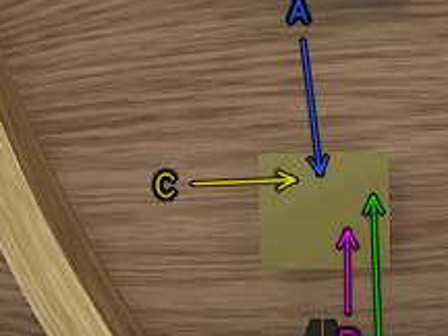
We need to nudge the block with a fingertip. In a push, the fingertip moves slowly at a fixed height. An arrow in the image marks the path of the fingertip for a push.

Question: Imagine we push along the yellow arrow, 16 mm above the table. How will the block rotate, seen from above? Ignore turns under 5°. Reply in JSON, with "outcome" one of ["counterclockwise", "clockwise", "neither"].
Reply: {"outcome": "clockwise"}

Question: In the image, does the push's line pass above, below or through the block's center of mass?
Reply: Above it

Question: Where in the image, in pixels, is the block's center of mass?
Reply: (324, 207)

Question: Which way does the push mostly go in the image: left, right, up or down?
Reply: right

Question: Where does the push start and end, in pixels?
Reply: From (193, 183) to (294, 179)
